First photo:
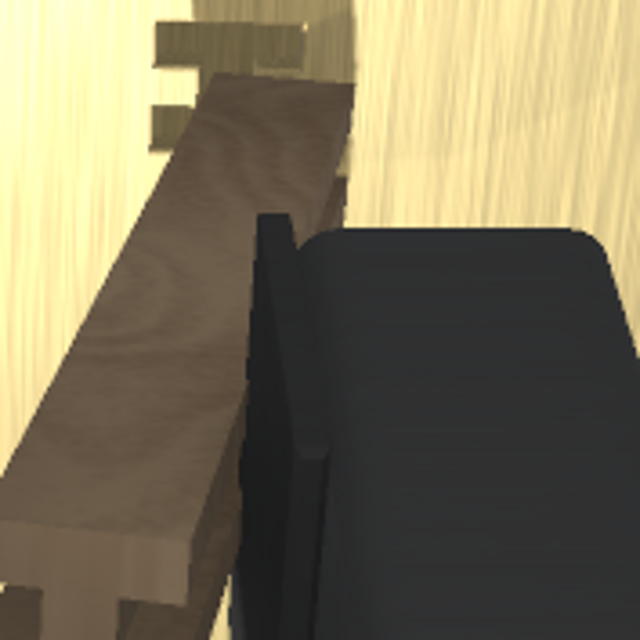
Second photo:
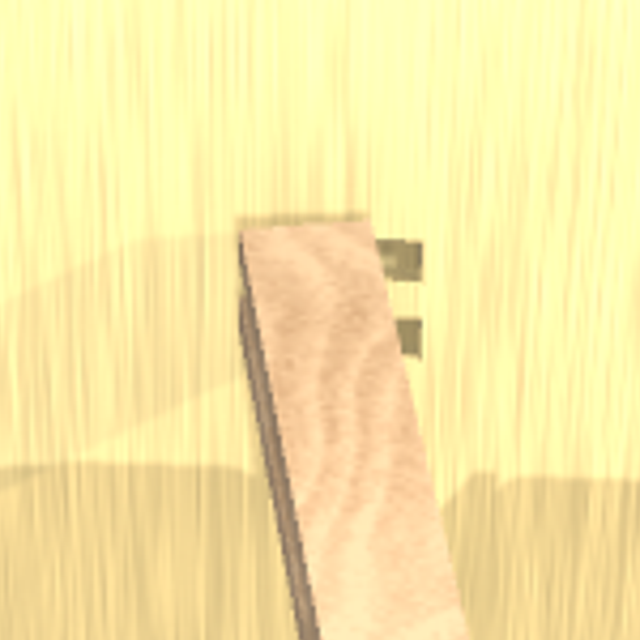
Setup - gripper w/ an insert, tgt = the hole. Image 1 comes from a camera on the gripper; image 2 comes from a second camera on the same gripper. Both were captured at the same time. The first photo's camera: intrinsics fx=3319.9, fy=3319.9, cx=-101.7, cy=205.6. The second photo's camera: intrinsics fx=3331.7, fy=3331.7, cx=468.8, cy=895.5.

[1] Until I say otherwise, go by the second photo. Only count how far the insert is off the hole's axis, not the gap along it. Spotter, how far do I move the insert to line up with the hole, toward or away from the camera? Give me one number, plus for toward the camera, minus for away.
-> -2.8 mm
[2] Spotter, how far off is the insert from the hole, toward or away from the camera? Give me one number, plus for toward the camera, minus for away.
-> +2.8 mm
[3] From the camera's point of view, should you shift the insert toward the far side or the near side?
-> The far side
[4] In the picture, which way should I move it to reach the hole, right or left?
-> right
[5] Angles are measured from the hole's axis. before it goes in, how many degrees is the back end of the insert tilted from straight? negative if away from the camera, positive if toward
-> -13°
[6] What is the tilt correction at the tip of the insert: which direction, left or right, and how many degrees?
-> Right, 9°
